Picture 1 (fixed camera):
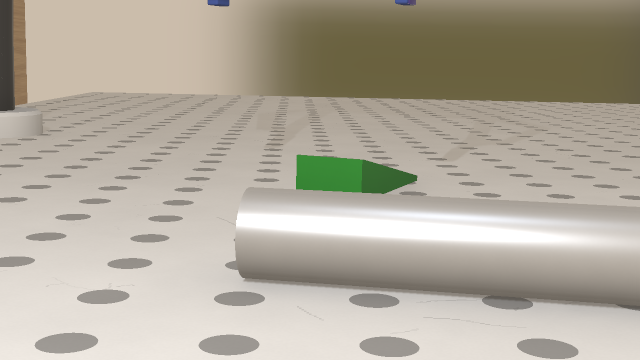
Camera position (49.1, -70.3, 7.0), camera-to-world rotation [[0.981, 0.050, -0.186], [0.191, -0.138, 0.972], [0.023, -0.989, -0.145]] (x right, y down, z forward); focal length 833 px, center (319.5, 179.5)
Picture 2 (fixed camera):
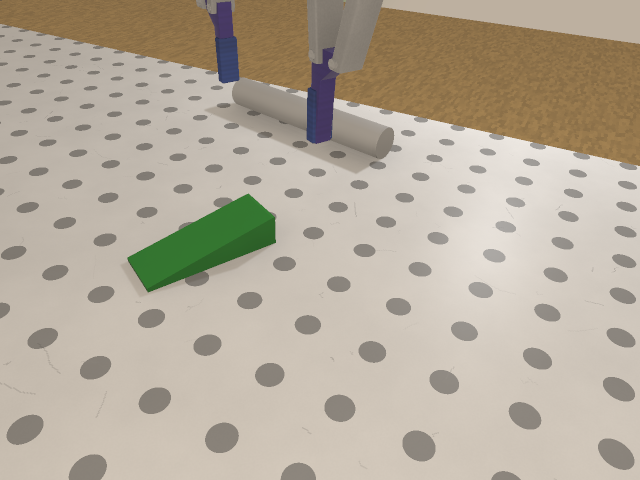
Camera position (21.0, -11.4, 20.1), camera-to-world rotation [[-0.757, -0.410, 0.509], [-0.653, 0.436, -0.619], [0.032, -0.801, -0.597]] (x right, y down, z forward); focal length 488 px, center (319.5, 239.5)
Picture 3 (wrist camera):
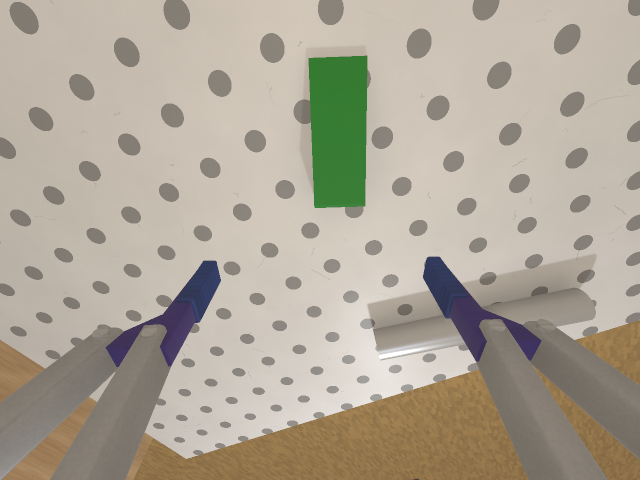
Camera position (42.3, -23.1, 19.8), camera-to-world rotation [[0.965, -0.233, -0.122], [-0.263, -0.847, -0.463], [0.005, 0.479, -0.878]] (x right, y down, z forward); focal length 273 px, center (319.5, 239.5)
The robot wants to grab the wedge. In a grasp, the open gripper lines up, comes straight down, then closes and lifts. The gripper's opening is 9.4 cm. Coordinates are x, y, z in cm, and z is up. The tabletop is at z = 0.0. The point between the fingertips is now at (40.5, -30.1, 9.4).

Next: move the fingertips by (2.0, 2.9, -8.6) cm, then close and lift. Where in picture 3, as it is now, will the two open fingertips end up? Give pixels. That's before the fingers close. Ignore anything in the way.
(267, 156) and (407, 154)

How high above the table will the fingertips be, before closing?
0.9 cm

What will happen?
It's held firmly, and lifts cleanly.

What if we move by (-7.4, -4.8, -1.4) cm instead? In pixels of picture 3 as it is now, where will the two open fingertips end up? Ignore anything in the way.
(150, 346) and (302, 343)

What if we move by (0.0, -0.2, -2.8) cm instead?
(236, 243) and (407, 240)

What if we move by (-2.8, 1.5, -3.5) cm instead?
(180, 224) and (349, 221)

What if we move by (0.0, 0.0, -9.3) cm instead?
(258, 199) and (382, 197)

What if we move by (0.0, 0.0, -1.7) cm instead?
(229, 251) and (413, 248)

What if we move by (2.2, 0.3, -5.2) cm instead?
(277, 209) and (430, 207)

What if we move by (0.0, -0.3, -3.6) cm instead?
(241, 238) and (403, 235)

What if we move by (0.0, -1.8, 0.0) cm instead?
(235, 299) and (427, 296)
